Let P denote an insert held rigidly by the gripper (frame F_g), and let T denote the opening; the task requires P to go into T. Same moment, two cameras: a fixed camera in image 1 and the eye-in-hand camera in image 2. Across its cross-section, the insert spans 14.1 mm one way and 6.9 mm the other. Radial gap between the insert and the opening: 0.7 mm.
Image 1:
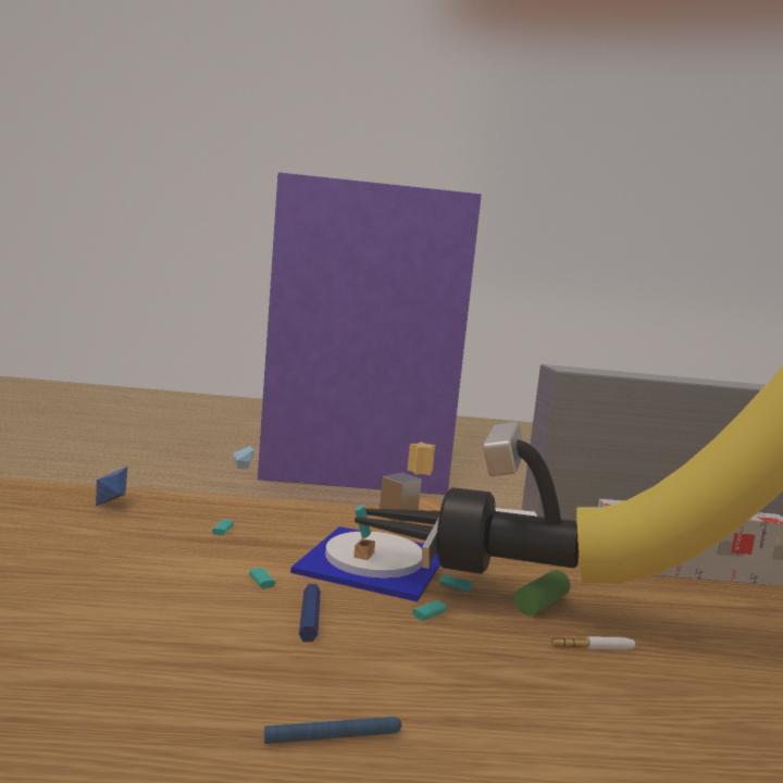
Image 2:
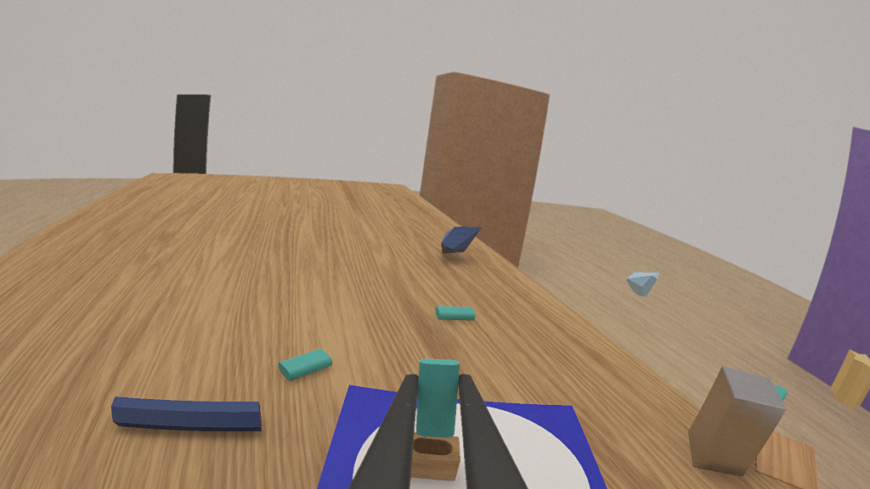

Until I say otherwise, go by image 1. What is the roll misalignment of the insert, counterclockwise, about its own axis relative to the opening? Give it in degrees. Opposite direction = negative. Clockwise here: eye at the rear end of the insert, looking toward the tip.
0
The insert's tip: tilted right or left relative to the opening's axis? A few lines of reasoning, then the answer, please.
Tip at (366, 535)
20 mm back along its center line: (361, 515)
If it were straight, that would be at (368, 515)
The difference has a component of 6.9 px left
At about 1.06 px/mm, that's 6.9 / 1.06 = 6.5 mm
Its rear end leans asin(6.5 / 20) = 19° that way, so its tip points right
Answer: right
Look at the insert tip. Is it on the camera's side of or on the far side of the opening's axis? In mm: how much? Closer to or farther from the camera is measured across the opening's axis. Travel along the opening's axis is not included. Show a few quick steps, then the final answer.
Image 1: tip at (366, 535), opening at (365, 543)
Image 2: tip at (435, 433), opening at (432, 446)
Let g be the gap along the axis, d the offset away from image 1's camera, and s the offset to the right in image 1
s ≈ 0.5 mm
In image 1 it looks 7.1 mm out along the axis: 0.93 g + 0.37 d = 7.1
In image 2 it looks 0.2 mm across the axis (right is positive): 0.91 d + 0.41 s = 0.2
Solving: g = 7.6 mm, d = 0.0 mm
Answer: 0.0 mm
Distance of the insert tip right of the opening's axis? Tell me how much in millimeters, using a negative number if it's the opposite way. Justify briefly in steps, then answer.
Tip at (366, 535), opening at (365, 543)
Gap along the axis ≈ 7.7 mm
Pushed straight in, it lands at (365, 543)
Its miss has a component of 0.5 px right
Scale that way ≈ 1.06 px/mm
Offset = 0.5 / 1.06 = 0.5 mm
Answer: 0.5
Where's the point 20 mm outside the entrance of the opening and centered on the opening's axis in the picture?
(367, 522)
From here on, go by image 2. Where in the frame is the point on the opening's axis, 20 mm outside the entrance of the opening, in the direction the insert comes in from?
(439, 407)
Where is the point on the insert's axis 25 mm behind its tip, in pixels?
(439, 369)
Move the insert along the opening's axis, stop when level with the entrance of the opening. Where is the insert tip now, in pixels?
(432, 447)
